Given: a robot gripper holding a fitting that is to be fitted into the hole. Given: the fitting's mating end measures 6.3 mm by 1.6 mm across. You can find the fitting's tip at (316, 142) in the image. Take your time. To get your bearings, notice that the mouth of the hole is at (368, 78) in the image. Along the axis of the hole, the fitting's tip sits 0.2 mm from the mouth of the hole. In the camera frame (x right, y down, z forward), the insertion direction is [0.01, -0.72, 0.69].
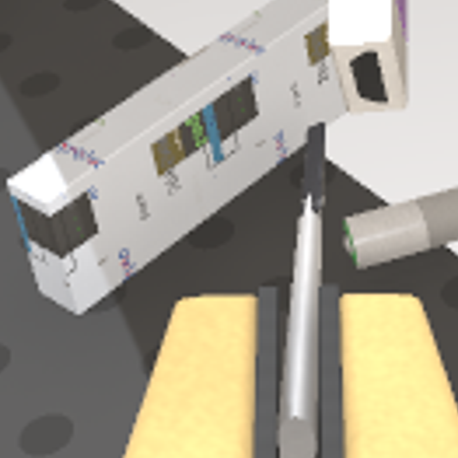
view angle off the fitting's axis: 55°
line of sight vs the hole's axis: 53°
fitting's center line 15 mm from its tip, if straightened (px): (310, 300)
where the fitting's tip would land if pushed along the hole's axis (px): (316, 140)

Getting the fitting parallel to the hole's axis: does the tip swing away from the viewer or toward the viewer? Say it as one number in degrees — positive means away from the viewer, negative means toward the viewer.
0

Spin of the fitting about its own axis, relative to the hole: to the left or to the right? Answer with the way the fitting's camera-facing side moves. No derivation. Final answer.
right

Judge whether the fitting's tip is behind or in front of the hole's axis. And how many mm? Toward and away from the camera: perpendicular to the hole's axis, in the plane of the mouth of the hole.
8.7 mm behind

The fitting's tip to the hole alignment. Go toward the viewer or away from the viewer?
toward
